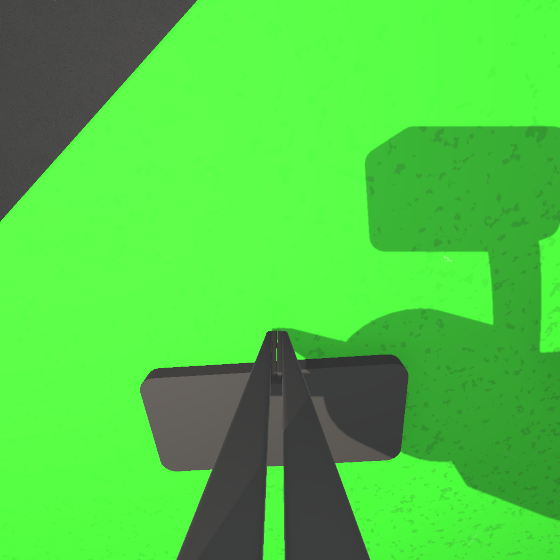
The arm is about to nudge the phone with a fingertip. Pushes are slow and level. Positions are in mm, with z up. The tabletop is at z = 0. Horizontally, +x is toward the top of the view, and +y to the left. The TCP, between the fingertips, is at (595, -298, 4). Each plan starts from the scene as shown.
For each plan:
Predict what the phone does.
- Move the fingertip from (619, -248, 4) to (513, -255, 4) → It slides, and turns counterclockwise by about 40° (seen from above).
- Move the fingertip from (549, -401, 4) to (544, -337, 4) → It slides along with almost no turn.
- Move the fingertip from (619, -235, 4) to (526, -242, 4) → It slides, and turns counterclockwise by about 25° (seen from above).
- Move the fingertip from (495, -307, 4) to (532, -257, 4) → It slides, and turns clockwise by about 20° (seen from above).
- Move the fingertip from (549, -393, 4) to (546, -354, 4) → It slides along with almost no turn.
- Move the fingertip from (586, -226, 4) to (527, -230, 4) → It slides, and turns counterclockwise by about 25° (seen from above).
